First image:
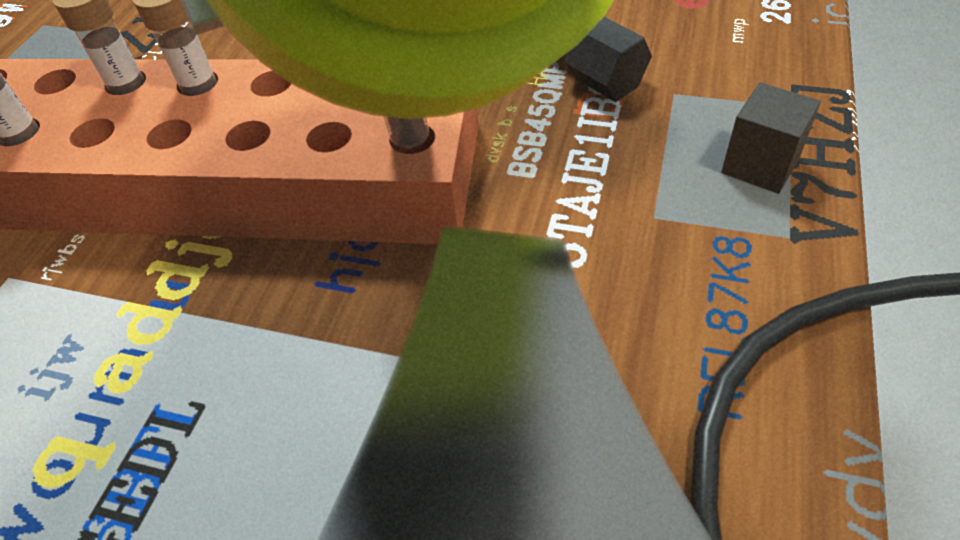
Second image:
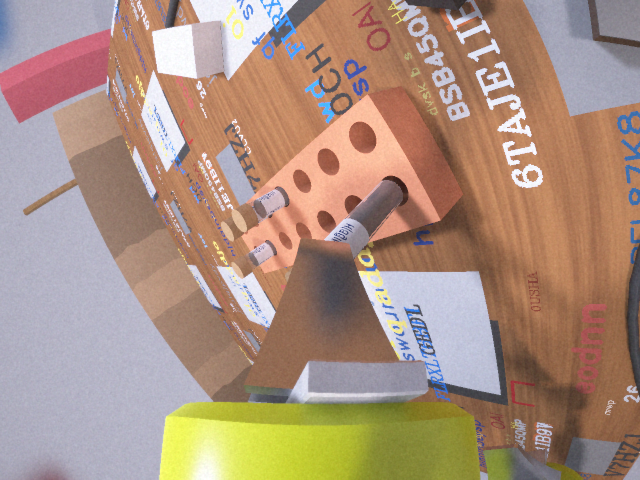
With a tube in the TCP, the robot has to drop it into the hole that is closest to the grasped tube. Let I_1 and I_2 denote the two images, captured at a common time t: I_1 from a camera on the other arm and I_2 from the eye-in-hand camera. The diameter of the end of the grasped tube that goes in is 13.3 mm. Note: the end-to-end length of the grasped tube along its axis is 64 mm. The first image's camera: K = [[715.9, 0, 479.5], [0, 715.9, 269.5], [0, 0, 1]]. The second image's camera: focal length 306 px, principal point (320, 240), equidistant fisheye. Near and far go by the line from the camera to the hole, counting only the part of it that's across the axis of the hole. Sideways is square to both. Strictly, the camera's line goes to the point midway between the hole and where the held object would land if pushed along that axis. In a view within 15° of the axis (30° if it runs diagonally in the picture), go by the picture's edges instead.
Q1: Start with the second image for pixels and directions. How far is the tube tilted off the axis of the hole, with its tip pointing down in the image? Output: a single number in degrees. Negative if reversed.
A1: -8
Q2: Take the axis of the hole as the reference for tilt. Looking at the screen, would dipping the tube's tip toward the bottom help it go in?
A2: Yes
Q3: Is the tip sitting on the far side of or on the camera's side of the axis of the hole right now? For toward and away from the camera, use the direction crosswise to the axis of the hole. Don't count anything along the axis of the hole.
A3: Far side
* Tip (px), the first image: (409, 134)
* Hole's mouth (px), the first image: (412, 138)
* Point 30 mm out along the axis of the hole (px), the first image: (398, 61)
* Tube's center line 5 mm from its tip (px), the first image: (407, 124)
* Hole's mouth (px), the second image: (394, 191)
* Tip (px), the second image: (391, 191)
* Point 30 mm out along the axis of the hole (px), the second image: (354, 220)
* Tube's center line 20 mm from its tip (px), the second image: (369, 215)
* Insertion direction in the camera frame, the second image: [0.67, -0.49, 0.55]
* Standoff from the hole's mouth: 1 mm
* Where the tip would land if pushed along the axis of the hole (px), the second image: (392, 190)
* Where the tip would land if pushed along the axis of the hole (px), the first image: (410, 137)
